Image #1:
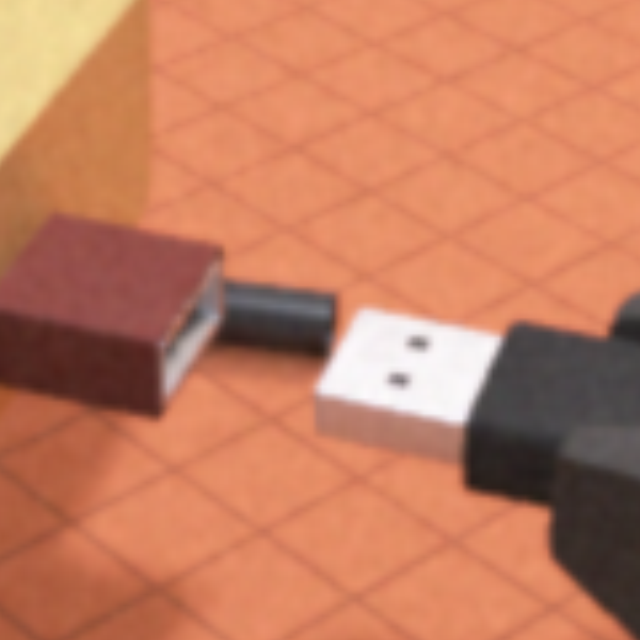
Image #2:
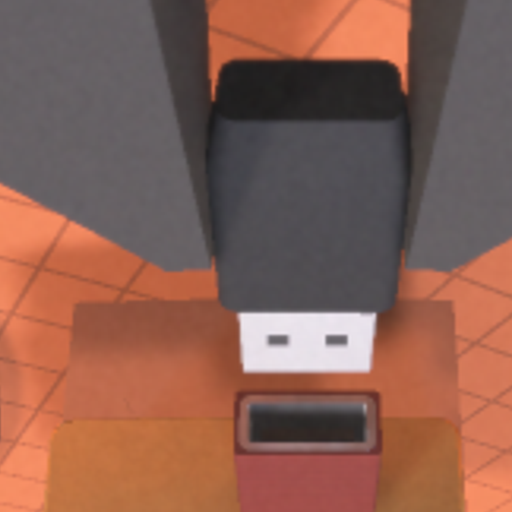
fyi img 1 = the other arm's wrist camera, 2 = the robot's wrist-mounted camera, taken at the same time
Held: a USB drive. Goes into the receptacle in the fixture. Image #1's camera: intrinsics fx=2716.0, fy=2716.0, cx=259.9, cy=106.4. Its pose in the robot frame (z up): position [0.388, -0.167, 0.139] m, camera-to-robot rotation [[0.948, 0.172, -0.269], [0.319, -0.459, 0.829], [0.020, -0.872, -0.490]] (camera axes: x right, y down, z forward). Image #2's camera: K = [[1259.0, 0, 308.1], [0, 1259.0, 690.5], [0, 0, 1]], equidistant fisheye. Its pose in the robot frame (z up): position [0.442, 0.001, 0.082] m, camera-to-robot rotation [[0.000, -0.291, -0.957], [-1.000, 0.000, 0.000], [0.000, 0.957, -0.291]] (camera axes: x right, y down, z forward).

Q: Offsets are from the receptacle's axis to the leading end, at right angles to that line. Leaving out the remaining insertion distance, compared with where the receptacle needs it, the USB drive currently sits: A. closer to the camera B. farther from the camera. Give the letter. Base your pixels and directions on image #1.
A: B
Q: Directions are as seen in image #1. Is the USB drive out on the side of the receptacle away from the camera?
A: Yes
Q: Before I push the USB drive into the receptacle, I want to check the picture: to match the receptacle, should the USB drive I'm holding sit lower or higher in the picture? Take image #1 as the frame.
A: higher
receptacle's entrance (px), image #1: [192, 331]
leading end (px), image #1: [337, 370]
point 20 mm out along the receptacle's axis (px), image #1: [436, 381]
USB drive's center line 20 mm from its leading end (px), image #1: [588, 423]
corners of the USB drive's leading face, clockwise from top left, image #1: [360, 306], [358, 353], [312, 437], [314, 389]
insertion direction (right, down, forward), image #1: [-0.95, -0.17, 0.27]
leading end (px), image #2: [306, 352]
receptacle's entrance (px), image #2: [307, 422]
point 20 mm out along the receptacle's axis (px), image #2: [307, 314]
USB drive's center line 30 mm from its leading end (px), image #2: [309, 143]
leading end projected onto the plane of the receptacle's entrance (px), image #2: [306, 414]
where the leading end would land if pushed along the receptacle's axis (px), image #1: [192, 340]
